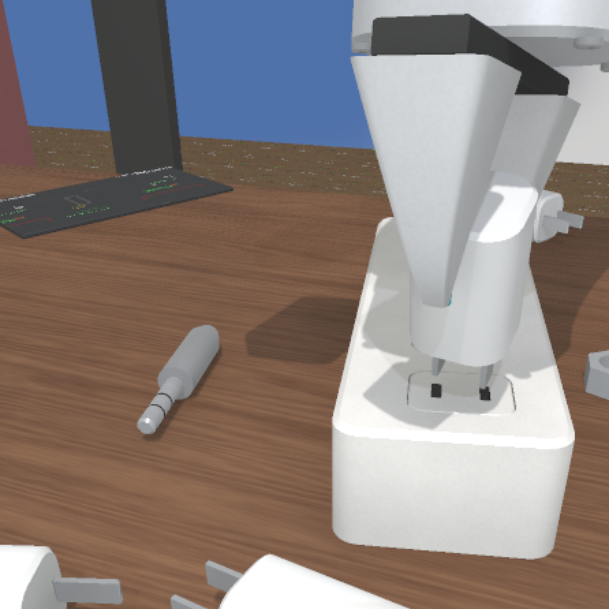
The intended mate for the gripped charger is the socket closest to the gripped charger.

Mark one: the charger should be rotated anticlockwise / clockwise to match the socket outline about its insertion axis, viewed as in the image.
anticlockwise
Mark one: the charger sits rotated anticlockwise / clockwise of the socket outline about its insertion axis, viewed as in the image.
clockwise
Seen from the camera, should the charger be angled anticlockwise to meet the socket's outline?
Yes
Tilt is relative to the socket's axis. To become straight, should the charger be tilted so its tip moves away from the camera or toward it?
It should be tilted so its tip moves toward the camera.
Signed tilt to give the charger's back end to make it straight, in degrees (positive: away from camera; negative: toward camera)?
+18°
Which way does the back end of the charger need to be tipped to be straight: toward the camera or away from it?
The back end needs to be tipped away from the camera.
